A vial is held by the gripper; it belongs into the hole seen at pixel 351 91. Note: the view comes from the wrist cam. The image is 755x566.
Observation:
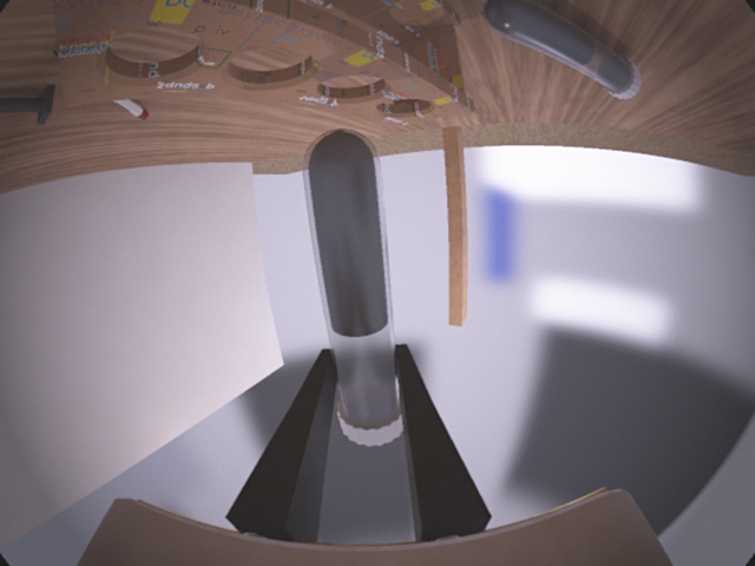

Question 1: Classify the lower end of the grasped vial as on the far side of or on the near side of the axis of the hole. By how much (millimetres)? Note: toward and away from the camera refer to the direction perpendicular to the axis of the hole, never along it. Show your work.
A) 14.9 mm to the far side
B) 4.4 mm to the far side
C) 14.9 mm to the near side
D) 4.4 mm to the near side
Tip at x=337, y=130, hole at x=351, y=91
Gap along the axis ≈ 20.4 mm
Pushed straight in, it lands at x=334, y=77
Its miss has a component of 14.9 px to the near side
Scale that way ≈ 1.0 px/mm
Offset = 14.9 / 1.0 = 14.9 mm
Final answer: C
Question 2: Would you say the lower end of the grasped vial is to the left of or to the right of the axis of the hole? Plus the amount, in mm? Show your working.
Tip at x=337, y=130, hole at x=351, y=91
Gap along the axis ≈ 20.4 mm
Pushed straight in, it lands at x=334, y=77
Its miss has a component of 15.9 px left
Scale that way ≈ 2.71 px/mm
Offset = 15.9 / 2.71 = 5.9 mm
Final answer: left, 5.9 mm
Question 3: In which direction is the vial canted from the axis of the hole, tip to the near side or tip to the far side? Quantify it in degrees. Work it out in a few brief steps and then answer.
If it were straight, the vial would be seen about 75° from end-on
It's seen about 80° from end-on
Its rear end leans 80 - 75 = 5° to the far side, so its tip points to the near side
Final answer: near side, 5 degrees
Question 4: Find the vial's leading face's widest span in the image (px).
16 px
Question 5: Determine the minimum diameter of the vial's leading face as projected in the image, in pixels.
2 px
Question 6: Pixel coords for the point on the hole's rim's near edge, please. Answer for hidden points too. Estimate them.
x=351, y=77
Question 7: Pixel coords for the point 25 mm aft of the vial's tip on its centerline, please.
x=345, y=201
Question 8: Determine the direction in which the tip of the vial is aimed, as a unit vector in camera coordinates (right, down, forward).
[-0.09, -0.93, -0.37]
